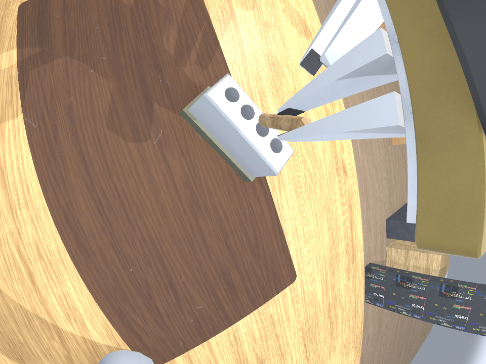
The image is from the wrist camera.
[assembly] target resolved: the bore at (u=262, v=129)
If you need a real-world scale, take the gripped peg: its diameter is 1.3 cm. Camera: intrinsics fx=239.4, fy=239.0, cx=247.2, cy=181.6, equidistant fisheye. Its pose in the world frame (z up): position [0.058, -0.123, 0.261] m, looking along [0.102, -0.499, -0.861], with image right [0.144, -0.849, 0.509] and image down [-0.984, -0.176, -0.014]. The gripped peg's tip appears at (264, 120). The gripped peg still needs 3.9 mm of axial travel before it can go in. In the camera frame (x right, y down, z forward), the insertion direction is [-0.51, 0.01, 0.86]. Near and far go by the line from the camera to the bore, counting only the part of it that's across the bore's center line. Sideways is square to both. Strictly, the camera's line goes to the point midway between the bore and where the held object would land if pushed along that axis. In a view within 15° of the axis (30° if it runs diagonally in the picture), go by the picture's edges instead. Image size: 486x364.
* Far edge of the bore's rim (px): (268, 126)
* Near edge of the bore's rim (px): (256, 131)
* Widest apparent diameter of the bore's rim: 16 px
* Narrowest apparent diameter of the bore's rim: 13 px
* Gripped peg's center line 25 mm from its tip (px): (280, 122)
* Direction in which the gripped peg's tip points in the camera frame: [-0.46, -0.29, 0.84]
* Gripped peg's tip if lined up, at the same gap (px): (264, 128)
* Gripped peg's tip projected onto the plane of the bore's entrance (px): (262, 121)
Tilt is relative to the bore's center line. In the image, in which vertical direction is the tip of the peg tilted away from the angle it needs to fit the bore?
Up
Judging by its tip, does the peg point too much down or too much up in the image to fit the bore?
up
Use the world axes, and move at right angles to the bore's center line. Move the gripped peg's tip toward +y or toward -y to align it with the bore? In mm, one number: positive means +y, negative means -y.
-1.6
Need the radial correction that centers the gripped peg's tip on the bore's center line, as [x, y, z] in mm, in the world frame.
[-7.7, -1.6, 0.0]
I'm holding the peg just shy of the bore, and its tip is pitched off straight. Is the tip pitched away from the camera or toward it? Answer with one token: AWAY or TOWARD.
AWAY
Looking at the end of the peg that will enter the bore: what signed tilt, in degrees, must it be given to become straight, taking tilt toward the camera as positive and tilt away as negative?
9°
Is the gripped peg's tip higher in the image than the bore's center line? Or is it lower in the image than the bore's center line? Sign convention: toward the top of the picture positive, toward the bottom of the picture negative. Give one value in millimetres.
7.3
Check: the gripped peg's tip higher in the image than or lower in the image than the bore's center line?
Higher
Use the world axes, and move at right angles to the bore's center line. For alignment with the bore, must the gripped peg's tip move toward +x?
No
